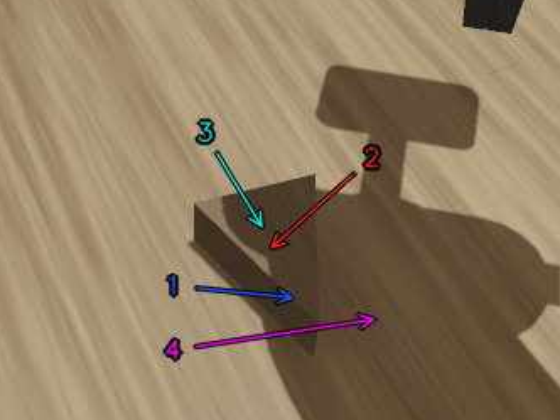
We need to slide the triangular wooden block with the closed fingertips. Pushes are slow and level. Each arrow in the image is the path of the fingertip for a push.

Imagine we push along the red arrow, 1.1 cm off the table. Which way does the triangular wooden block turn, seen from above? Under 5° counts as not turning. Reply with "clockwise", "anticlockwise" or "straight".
anticlockwise
